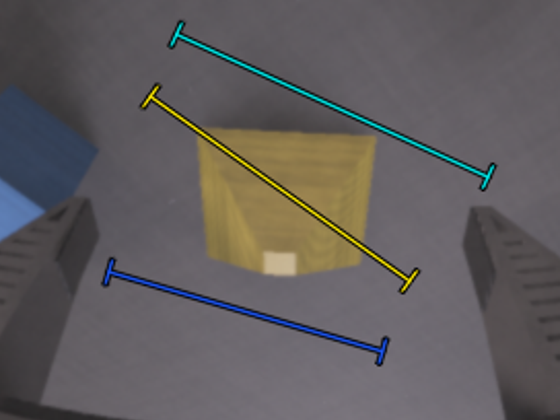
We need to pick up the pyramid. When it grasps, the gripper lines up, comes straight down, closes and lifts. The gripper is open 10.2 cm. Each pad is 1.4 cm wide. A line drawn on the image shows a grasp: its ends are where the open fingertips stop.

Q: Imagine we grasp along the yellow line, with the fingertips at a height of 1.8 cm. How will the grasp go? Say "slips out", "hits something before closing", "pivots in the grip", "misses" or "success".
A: slips out
